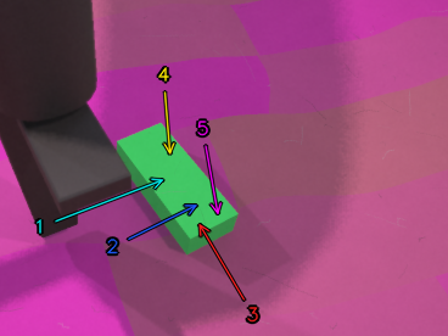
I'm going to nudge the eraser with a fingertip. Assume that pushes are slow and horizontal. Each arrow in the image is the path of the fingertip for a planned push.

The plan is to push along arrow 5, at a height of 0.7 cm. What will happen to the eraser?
It slides, and turns clockwise by about 15° (seen from above).
